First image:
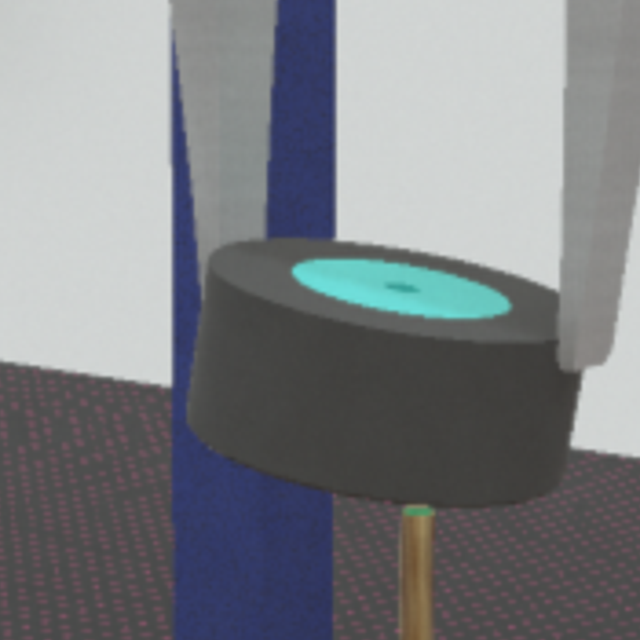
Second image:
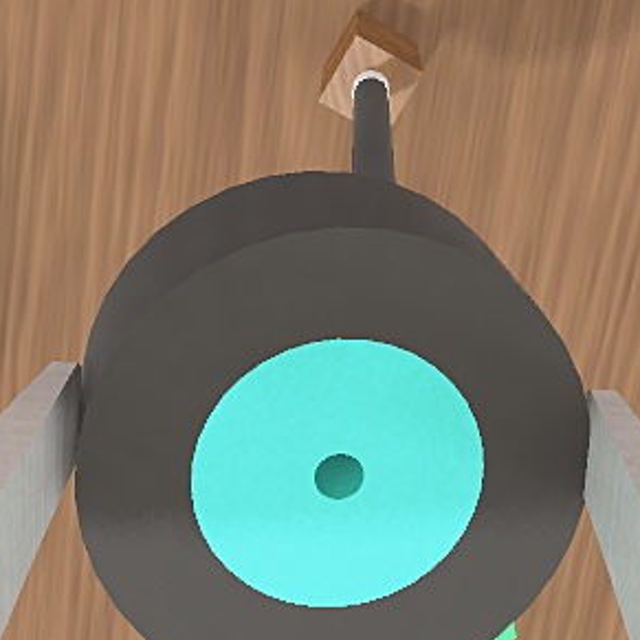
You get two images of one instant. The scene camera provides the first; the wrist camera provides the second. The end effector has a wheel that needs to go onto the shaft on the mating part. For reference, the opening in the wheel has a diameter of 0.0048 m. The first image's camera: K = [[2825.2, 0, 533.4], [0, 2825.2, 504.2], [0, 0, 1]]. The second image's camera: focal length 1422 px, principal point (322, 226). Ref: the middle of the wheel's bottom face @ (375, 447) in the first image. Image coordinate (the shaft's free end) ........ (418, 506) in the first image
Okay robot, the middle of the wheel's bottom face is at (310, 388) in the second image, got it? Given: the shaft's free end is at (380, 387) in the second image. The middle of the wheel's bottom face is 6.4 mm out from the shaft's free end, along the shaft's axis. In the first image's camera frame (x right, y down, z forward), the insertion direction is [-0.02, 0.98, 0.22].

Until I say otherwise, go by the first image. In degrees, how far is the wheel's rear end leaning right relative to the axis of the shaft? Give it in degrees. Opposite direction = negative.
8
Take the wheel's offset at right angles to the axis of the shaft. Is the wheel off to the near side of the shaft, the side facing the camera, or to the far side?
far
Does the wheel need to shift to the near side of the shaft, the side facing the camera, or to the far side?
near
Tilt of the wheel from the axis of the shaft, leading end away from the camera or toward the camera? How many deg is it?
away, 4°
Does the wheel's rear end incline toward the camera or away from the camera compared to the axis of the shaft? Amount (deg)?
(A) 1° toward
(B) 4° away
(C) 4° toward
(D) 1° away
C
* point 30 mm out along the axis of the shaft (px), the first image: (421, 274)
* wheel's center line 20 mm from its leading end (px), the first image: (399, 299)
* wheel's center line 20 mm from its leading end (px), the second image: (337, 469)
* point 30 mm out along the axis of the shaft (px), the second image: (383, 514)
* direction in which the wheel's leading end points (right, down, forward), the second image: [-0.13, -0.28, 0.95]
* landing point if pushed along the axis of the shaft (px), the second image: (312, 366)
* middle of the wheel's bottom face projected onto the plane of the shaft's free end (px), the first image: (375, 496)
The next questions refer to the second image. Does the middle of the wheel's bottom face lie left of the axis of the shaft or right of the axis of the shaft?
left
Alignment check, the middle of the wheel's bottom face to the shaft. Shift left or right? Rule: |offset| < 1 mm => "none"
right
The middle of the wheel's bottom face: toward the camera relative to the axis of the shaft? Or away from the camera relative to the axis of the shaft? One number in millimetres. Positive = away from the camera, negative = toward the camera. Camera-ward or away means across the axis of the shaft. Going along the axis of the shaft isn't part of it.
-2.5
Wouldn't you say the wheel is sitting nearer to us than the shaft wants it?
Yes
